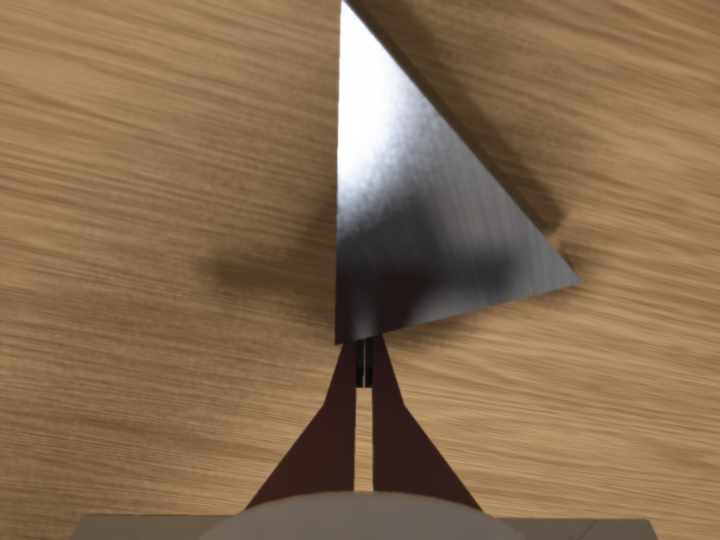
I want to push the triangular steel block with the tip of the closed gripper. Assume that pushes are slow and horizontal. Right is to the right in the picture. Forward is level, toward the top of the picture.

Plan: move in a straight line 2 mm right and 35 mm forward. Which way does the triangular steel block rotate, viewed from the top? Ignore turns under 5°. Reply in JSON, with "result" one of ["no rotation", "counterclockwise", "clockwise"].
{"result": "clockwise"}

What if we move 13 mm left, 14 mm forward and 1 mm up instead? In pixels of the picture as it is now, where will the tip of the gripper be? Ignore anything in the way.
[322, 301]
